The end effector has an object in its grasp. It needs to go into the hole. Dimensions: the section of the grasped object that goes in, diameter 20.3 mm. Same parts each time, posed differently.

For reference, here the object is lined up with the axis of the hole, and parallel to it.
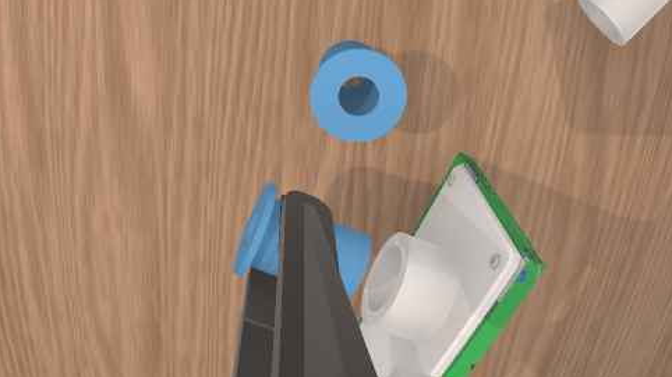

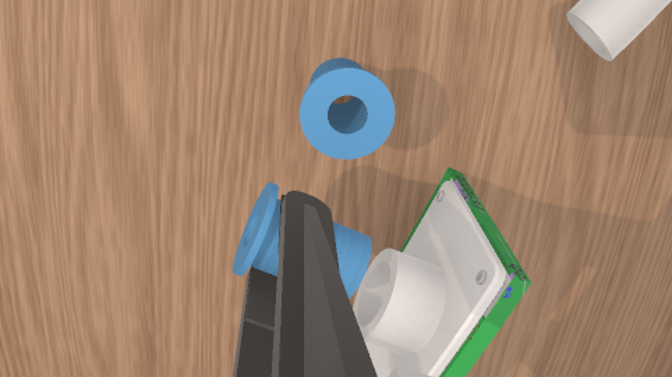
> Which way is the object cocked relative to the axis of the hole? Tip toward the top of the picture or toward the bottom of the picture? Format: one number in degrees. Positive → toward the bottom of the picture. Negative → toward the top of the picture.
0.5

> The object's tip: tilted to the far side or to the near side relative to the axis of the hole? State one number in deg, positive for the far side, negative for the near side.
1.2

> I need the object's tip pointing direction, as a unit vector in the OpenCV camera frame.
[0.91, 0.38, 0.19]

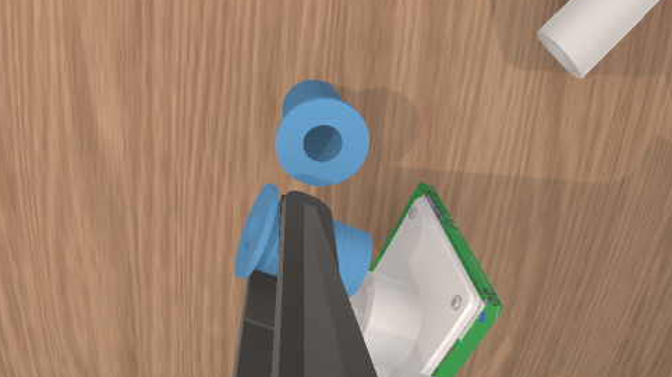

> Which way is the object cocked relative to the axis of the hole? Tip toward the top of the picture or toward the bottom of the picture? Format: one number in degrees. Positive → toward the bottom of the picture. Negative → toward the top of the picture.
0.0

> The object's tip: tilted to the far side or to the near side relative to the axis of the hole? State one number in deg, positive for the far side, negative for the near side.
0.0

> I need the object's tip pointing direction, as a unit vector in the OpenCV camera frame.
[0.91, 0.34, 0.24]

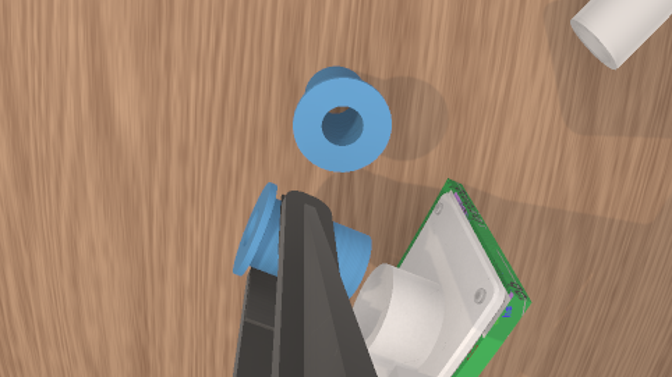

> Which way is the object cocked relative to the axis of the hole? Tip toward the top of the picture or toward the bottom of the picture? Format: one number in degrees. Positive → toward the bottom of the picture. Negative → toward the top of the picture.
0.0

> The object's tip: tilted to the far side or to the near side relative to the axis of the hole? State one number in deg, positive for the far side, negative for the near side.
0.0

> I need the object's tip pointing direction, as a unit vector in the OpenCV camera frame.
[0.91, 0.37, 0.16]

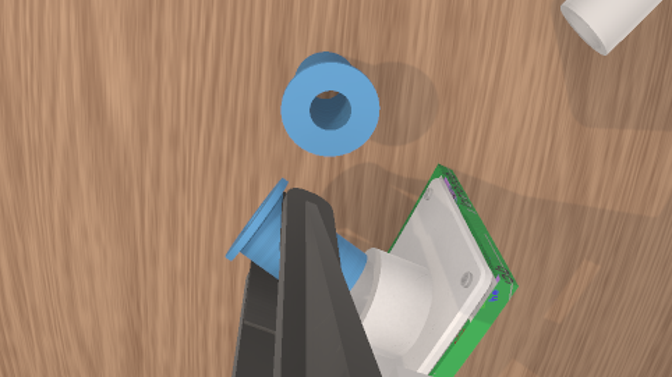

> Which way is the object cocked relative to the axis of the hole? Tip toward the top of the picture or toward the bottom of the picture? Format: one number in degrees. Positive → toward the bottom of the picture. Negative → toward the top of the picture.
14.8

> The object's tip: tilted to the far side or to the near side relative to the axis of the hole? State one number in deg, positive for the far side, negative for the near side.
-3.7

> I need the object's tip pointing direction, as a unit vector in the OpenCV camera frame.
[0.80, 0.59, 0.07]
